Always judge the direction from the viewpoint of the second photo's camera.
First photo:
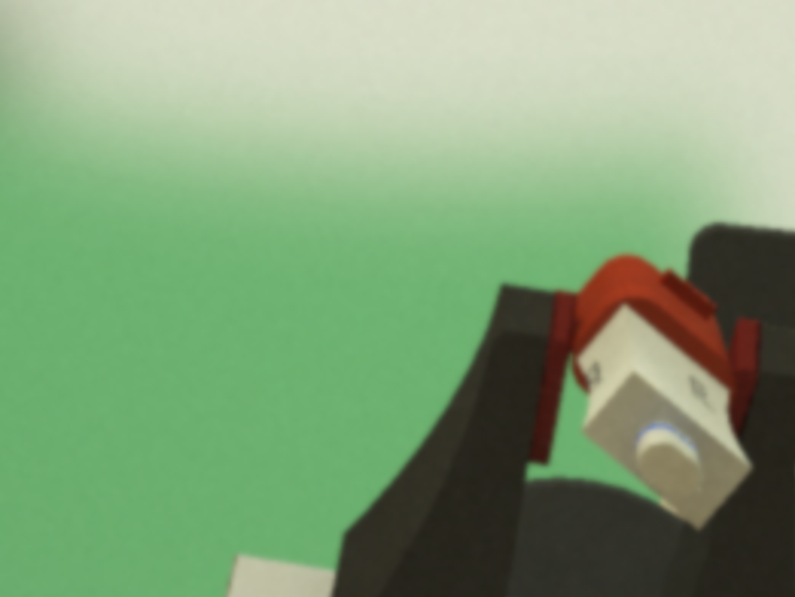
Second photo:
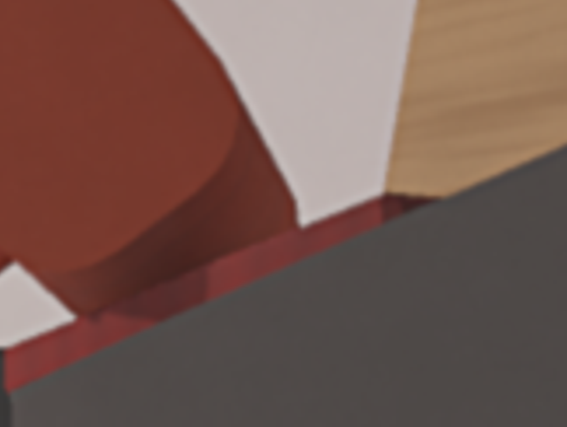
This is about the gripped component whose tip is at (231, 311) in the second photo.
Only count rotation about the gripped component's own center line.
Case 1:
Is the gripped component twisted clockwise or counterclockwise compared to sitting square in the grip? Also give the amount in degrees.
Counterclockwise, 32°
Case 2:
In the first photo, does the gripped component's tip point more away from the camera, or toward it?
Toward
